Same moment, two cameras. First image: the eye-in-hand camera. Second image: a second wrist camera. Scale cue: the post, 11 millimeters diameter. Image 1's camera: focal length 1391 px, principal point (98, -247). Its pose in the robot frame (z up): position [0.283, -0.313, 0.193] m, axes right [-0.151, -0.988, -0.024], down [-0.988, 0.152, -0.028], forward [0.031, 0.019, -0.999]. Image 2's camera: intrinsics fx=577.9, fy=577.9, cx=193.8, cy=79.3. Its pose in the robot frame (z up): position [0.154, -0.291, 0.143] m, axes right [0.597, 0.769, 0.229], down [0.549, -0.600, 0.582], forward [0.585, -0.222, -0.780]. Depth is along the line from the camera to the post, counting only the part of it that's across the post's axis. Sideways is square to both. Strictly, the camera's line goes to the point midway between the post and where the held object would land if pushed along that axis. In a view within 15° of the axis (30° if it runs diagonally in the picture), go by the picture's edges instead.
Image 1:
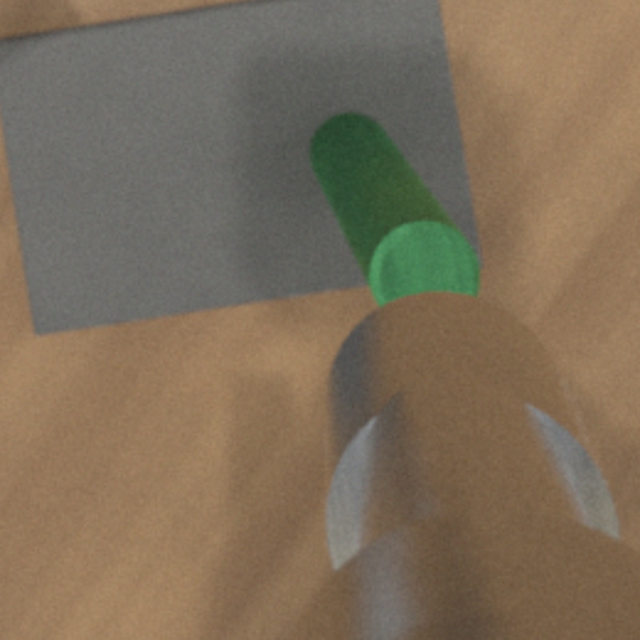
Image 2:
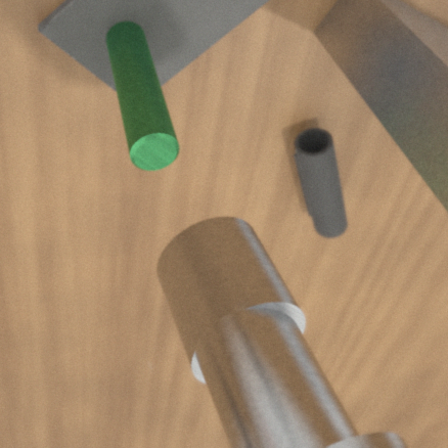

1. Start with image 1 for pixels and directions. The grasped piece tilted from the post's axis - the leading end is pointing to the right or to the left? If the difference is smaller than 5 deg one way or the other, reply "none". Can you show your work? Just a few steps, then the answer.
Leading end at (445, 410)
20 mm back along its center line: (474, 549)
If it were straight, that would be at (516, 549)
The difference has a component of 37.0 px to the left
At about 15.62 px/mm, that's 37.0 / 15.62 = 2.4 mm
Its tail end leans asin(2.4 / 20) = 7° that way, so its leading end points to the right
=> Right
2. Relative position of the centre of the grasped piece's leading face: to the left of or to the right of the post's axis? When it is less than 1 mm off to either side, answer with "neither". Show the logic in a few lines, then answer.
Leading end at (445, 410), post at (426, 279)
Gap along the axis ≈ 29.2 mm
Pushed straight on, it lands at (379, 280)
Its miss has a component of 41.7 px to the left
Scale that way ≈ 10.07 px/mm
Offset = 41.7 / 10.07 = 4.1 mm
=> Left
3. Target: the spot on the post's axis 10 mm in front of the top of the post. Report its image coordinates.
(449, 317)
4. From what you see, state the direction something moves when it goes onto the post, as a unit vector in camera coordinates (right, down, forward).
[0.02, 0.03, 1.00]
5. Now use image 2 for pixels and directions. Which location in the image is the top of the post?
(155, 155)
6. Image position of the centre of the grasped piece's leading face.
(207, 255)
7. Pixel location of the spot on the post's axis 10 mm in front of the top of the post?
(164, 188)
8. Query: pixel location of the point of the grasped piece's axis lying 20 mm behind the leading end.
(255, 356)
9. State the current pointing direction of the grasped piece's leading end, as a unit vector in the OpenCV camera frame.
[-0.34, -0.51, 0.79]
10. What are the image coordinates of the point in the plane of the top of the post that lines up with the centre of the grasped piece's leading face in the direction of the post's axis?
(173, 144)
